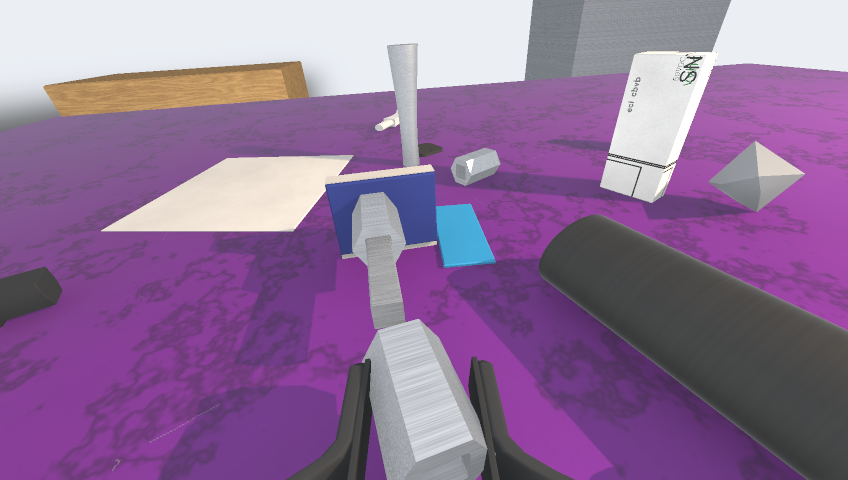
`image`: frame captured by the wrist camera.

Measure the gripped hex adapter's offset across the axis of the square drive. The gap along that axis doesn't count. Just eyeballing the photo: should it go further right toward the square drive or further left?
It should go further left.

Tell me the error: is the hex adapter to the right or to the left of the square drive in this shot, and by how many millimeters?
To the right, 2.2 millimeters

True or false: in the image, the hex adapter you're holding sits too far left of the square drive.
False

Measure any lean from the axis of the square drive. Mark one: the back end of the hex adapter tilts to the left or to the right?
right

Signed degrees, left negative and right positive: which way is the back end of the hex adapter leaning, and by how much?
+8°
